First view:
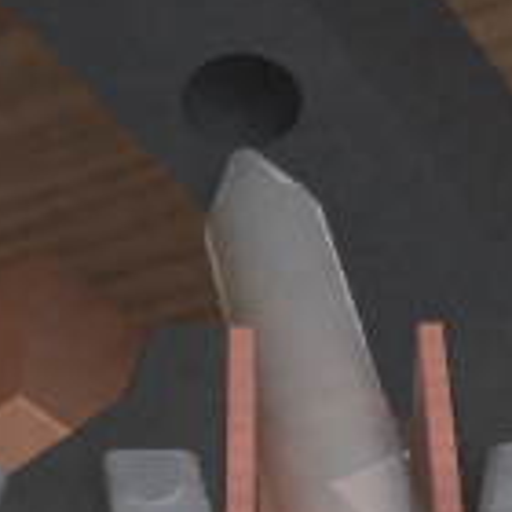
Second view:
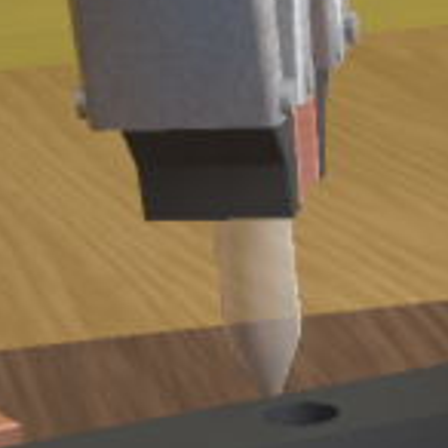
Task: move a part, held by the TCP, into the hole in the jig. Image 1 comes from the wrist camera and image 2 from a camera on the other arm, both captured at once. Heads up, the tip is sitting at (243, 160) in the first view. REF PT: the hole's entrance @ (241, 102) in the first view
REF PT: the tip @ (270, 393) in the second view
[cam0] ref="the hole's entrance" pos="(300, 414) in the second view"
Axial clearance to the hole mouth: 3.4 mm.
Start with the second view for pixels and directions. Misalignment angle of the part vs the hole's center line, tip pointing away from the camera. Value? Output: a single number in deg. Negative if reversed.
+11
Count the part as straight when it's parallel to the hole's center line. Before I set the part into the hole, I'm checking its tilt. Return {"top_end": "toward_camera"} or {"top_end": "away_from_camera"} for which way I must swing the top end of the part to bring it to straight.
{"top_end": "away_from_camera"}
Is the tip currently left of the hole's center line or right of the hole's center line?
left
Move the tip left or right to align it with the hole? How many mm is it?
4 mm right
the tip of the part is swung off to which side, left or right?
right
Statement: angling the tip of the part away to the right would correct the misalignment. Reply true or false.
false
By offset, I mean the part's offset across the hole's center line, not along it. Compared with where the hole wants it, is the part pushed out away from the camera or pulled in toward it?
Pushed out
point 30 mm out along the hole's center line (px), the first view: (240, 321)
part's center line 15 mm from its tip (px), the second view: (260, 303)
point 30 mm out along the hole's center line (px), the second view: (287, 218)
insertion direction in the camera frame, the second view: [0.05, 0.92, 0.38]
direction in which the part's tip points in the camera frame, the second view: [0.07, 0.83, 0.55]
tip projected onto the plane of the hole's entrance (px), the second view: (272, 414)
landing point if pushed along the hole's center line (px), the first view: (244, 138)
